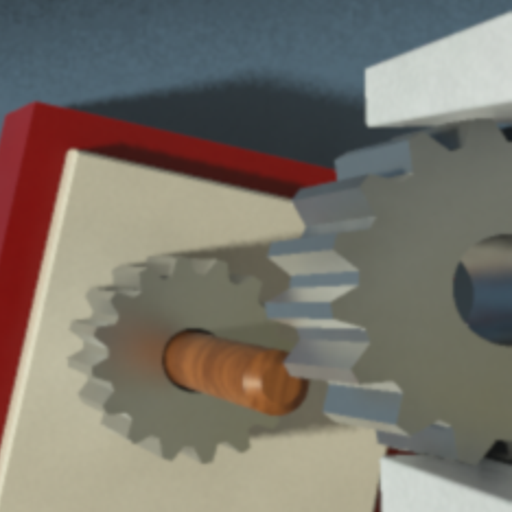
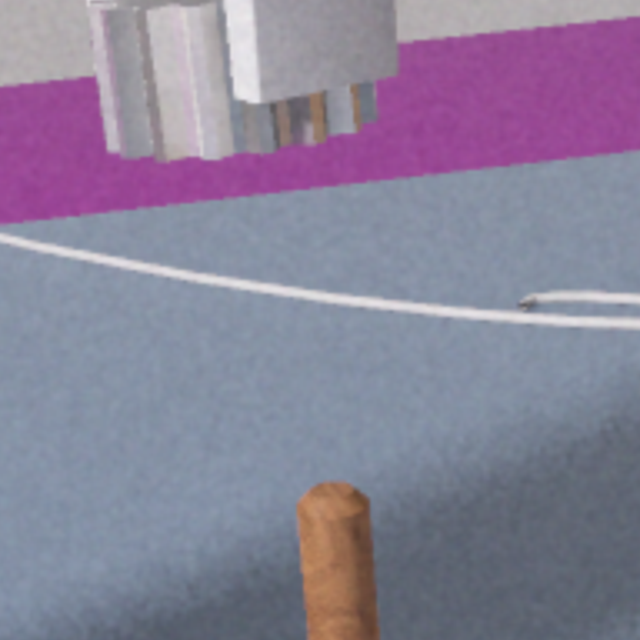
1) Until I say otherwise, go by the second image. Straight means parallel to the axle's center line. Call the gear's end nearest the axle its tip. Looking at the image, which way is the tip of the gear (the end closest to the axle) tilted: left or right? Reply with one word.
right

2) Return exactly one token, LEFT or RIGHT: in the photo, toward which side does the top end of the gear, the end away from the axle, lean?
LEFT

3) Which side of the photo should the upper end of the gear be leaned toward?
The right.

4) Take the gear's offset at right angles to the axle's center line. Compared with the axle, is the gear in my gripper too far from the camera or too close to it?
It's too far from the camera.

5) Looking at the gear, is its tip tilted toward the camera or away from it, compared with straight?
toward

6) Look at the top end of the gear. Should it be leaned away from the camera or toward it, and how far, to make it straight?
Toward the camera, 2 degrees

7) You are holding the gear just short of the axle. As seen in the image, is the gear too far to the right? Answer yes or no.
No
